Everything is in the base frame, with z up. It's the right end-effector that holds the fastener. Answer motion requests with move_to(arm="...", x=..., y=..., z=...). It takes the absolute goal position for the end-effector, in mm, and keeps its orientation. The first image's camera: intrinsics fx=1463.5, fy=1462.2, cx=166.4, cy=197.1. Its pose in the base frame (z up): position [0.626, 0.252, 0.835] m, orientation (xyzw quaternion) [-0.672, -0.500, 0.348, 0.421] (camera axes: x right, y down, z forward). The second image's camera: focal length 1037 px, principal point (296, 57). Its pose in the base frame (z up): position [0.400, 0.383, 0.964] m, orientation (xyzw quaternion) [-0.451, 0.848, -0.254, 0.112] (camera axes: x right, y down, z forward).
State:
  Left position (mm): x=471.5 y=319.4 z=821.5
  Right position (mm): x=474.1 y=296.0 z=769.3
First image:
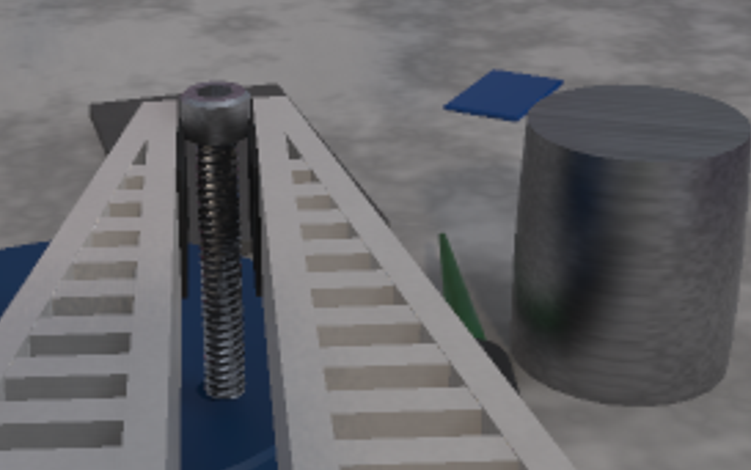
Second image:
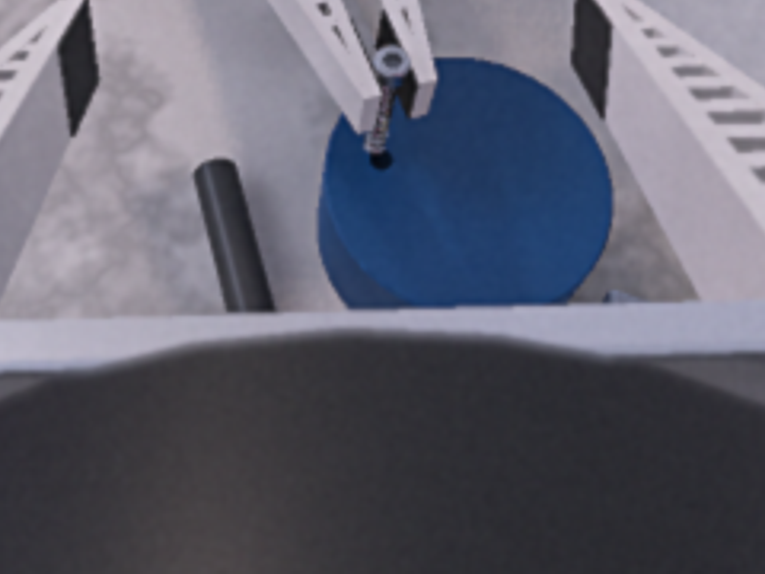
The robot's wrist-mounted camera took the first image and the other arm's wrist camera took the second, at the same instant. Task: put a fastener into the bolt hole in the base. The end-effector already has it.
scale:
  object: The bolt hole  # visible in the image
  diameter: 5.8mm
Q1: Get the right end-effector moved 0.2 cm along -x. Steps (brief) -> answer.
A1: Now at x=474.1 y=296.0 z=769.3
Move by x=-2.0 y=0.0 z=0.0
x: 474.1 - 2.0 = 472.1
y: 296.0 + 0.0 = 296.0
z: 769.3 + 0.0 = 769.3
So: move_to(arm="right", x=472.1, y=296.0, z=769.3)
